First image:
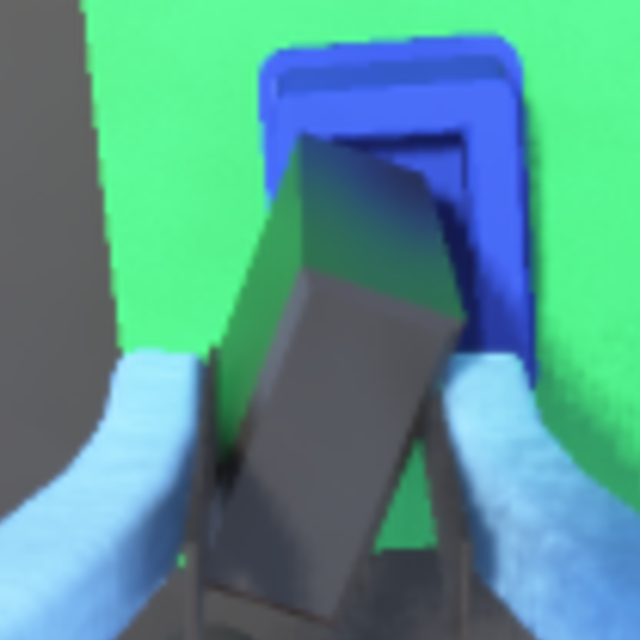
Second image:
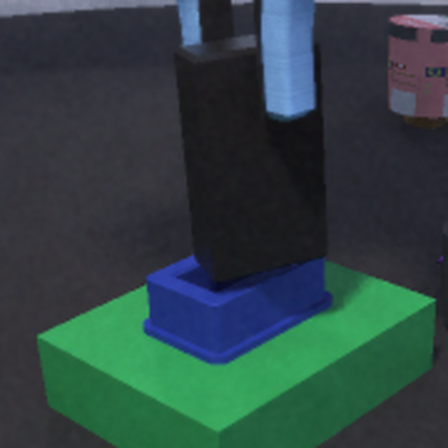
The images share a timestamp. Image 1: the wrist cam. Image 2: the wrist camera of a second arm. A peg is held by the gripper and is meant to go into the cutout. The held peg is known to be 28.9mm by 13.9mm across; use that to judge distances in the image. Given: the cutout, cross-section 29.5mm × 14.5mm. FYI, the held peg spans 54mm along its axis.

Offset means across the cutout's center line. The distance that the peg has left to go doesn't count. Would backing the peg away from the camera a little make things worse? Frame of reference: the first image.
No
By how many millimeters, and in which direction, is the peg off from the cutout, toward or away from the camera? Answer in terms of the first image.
1.5 mm toward the camera
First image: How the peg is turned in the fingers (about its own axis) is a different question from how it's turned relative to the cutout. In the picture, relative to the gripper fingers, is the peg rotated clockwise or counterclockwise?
It's rotated clockwise.
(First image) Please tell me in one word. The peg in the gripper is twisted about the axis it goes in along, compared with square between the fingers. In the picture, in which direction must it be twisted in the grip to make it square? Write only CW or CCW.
CCW
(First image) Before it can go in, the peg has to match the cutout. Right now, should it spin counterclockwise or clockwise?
counterclockwise
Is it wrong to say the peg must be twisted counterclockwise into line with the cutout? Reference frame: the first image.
No
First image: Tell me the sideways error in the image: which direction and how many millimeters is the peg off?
Left, 9.7 mm
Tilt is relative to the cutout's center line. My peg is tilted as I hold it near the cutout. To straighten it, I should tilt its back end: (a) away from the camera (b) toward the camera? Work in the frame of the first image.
a
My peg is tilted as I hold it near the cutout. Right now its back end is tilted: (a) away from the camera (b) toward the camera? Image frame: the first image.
b
